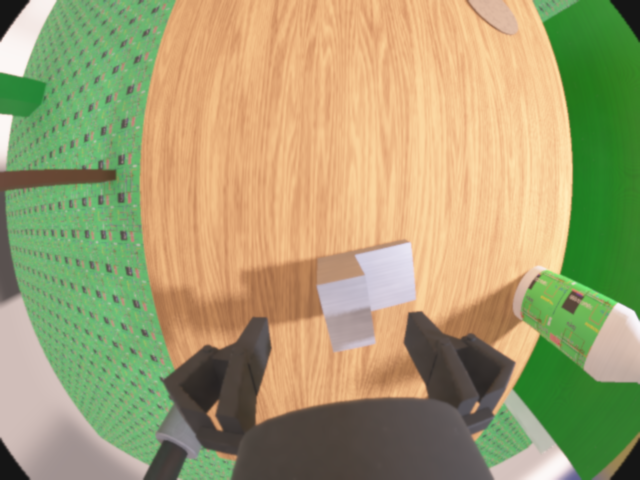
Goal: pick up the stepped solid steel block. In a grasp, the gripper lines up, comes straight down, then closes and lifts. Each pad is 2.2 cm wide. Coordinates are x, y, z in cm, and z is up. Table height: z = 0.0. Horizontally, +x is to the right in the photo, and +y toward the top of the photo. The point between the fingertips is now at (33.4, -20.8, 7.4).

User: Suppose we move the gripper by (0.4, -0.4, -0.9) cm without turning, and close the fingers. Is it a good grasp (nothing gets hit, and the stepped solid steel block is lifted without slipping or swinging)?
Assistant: No

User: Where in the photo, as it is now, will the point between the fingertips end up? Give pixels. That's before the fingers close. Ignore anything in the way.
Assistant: (345, 330)

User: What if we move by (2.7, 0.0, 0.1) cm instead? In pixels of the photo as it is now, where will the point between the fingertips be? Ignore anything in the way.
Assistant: (385, 332)

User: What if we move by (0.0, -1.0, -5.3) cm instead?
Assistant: (333, 305)

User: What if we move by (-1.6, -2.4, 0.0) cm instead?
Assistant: (311, 364)

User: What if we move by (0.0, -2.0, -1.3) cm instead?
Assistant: (336, 347)
